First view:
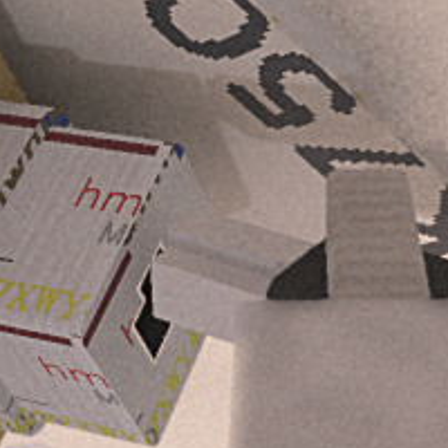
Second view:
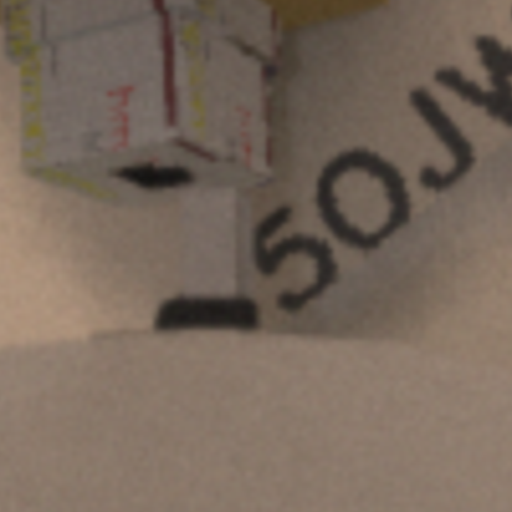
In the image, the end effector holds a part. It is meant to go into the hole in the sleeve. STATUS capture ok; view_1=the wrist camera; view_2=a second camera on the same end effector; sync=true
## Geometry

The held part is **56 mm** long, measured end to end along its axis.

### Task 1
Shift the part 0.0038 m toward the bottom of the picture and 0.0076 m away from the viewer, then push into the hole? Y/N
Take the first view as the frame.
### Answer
No. Swing the part's back end 6.7° toward the top of the picture and 6.2° away from the viewer, pivoting on its leading end. Twist it 28.0° anticlockwise, as seen from its back end. Then make that move, and push it straight in.
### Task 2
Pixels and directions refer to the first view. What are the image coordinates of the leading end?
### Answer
(184, 263)
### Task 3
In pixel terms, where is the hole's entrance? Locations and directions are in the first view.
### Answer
(165, 296)
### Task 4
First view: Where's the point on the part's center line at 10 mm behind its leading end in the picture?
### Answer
(263, 289)
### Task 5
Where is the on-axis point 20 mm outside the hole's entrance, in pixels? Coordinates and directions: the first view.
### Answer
(331, 327)
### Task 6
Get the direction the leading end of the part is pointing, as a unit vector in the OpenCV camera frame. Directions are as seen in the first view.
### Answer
[-0.85, -0.21, 0.49]
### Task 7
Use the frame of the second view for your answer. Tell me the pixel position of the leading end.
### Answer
(208, 205)
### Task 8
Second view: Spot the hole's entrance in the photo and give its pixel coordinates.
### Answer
(151, 176)
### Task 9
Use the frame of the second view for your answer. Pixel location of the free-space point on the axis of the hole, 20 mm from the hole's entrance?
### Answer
(158, 323)
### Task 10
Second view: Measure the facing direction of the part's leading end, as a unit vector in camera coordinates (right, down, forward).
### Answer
[-0.01, -0.95, 0.31]
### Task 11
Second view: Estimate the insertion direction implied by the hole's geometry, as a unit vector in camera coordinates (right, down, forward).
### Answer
[-0.05, -0.99, 0.16]
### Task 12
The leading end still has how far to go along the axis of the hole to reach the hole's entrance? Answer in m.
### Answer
0.0054 m
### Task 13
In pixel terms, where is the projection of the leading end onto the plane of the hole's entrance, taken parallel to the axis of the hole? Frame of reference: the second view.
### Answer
(206, 165)
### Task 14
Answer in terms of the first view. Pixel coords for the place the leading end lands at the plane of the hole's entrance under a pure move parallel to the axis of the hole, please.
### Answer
(140, 256)
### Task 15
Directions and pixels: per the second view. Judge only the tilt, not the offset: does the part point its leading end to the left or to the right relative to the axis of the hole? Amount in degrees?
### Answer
2.5° right
